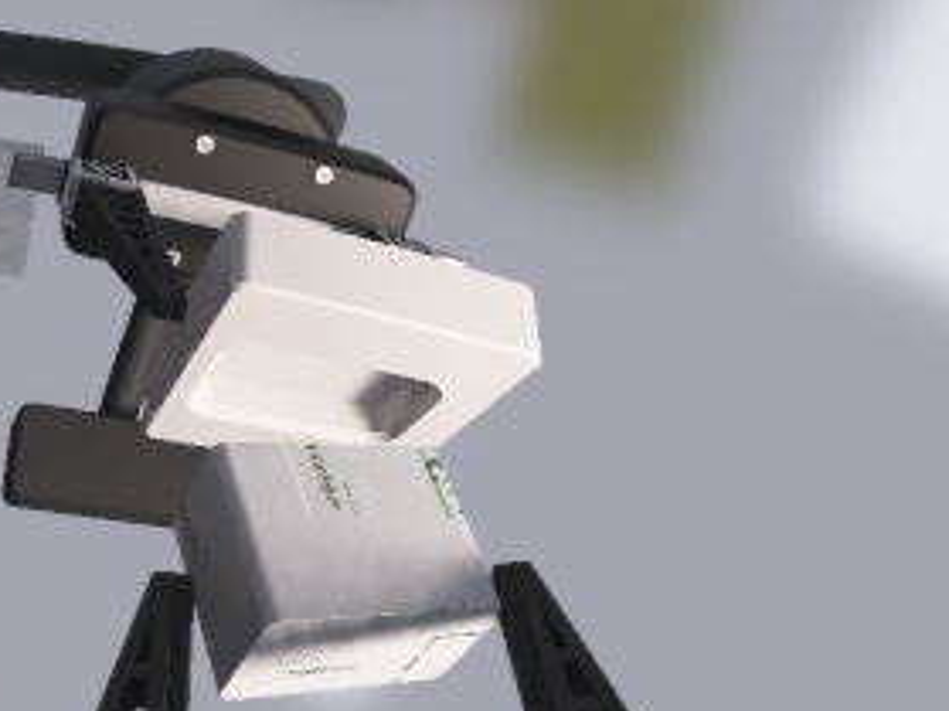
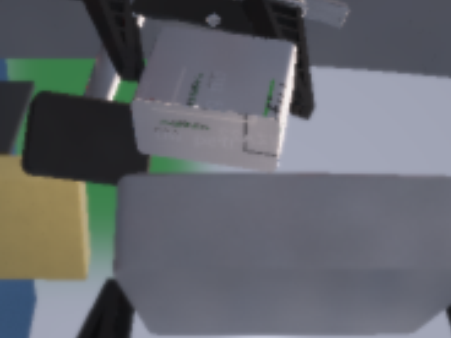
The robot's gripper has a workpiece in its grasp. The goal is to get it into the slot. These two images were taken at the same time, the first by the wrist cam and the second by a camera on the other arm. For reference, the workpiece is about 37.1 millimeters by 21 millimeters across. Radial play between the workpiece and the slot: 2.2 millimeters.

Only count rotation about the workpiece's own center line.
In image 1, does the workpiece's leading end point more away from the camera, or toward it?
away

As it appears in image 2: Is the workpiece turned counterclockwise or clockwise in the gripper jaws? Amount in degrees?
22 deg counterclockwise

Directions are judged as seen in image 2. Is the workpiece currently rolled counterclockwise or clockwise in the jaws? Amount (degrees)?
22 deg counterclockwise
